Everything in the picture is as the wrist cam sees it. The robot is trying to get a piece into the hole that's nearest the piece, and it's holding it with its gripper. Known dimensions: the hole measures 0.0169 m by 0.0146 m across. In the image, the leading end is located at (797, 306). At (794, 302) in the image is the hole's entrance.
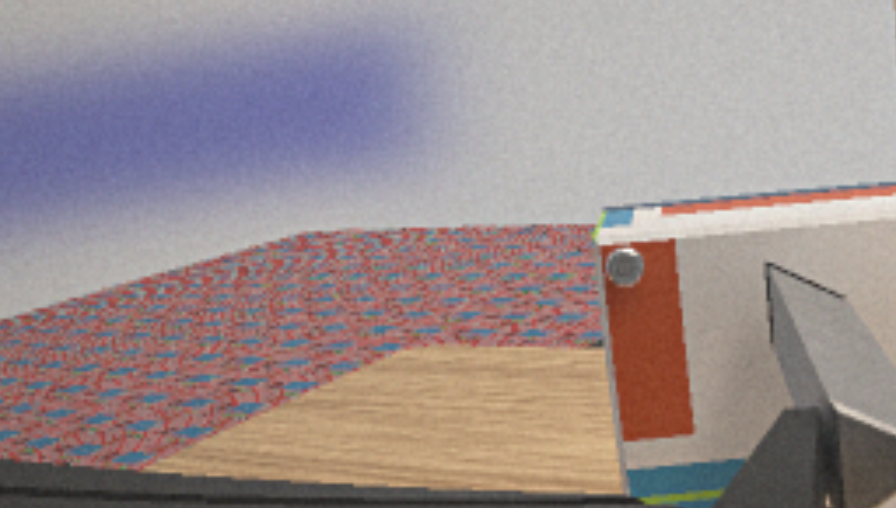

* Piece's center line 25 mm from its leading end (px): (814, 341)
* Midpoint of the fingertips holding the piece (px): (878, 441)
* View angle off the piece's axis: 14 degrees
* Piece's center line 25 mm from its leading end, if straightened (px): (814, 340)
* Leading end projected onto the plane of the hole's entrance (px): (795, 302)
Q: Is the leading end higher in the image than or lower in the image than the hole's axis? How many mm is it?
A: 0 mm
